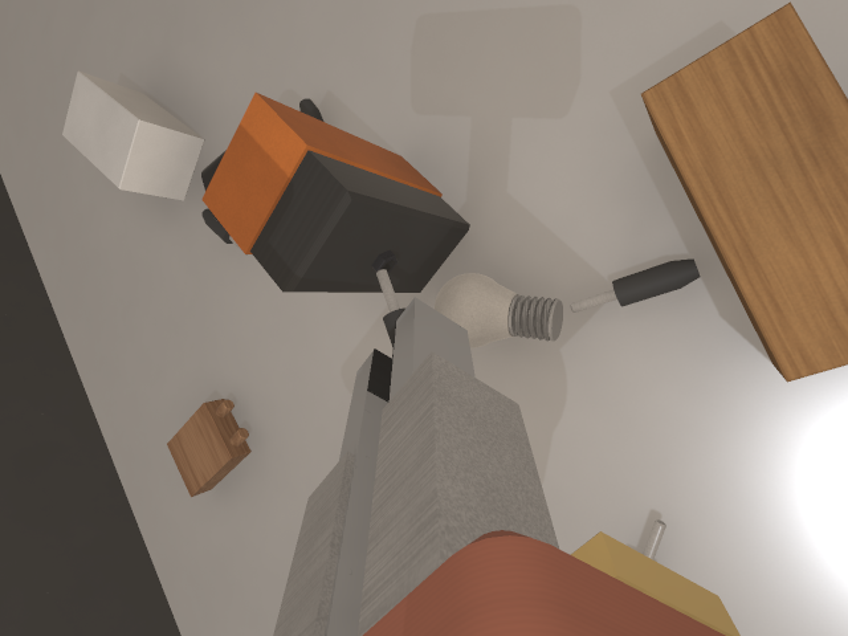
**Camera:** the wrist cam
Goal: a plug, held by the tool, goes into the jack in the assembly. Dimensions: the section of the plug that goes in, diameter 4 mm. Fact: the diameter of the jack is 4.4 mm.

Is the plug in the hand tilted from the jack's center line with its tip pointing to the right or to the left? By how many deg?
Right, 21°
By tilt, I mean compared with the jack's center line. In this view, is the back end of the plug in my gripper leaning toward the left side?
Yes
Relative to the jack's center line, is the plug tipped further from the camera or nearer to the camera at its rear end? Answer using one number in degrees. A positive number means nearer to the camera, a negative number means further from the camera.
-2
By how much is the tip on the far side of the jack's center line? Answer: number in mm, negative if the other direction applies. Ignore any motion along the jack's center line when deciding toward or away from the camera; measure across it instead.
-3.8
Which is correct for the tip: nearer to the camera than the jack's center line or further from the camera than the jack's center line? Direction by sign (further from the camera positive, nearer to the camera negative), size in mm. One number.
-3.8
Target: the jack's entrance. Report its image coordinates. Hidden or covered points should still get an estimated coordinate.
(388, 266)
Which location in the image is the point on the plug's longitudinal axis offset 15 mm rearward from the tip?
(393, 307)
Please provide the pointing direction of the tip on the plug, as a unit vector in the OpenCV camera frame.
[-0.34, -0.90, 0.28]
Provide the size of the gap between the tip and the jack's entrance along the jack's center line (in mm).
1.2 mm
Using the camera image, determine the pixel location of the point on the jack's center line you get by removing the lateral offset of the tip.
(390, 268)
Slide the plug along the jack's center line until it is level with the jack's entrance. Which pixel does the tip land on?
(378, 268)
